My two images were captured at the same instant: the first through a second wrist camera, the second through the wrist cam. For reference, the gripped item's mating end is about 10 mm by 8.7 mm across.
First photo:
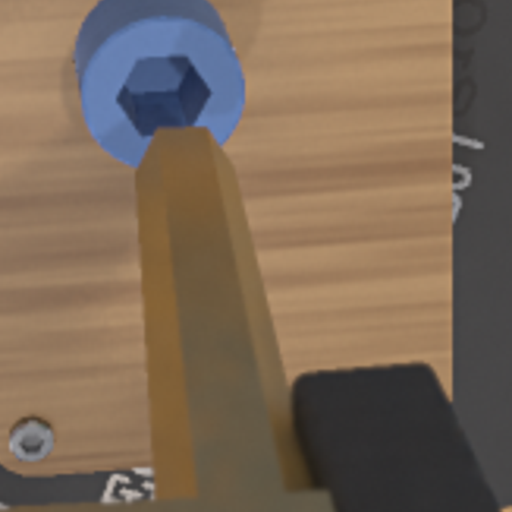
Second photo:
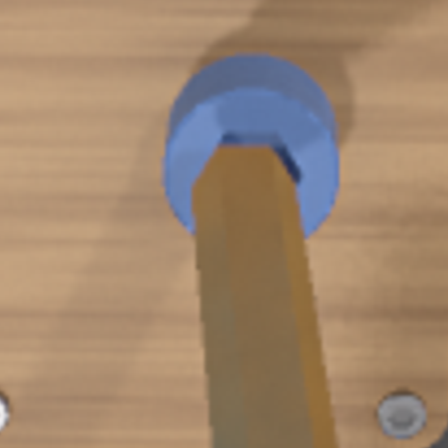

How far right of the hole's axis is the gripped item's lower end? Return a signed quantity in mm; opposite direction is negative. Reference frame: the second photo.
-1

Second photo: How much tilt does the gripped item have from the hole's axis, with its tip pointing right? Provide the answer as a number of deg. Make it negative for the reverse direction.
-4

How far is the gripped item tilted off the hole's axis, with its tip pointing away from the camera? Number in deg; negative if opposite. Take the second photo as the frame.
-8

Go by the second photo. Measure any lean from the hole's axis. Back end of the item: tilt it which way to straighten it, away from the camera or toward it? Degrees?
Toward the camera, 8°

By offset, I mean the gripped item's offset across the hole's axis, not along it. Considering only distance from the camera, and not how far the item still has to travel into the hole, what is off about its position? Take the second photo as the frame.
It is too close to the camera

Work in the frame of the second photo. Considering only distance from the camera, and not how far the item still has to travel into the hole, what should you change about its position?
Move it farther from the camera
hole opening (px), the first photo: [163, 96]
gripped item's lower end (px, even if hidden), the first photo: [184, 167]
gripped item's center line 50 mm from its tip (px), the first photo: [216, 379]
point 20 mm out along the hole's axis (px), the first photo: [186, 178]
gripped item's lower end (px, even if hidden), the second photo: [242, 184]
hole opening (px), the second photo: [251, 175]
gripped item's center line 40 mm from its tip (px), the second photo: [271, 415]
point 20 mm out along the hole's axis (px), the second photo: [249, 249]
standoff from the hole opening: 11 mm
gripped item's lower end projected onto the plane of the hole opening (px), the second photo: [244, 145]
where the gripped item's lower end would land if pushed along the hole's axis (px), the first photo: [171, 122]

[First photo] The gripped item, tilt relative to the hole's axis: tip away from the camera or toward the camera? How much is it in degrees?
away, 8 degrees

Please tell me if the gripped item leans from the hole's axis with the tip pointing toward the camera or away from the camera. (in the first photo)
away
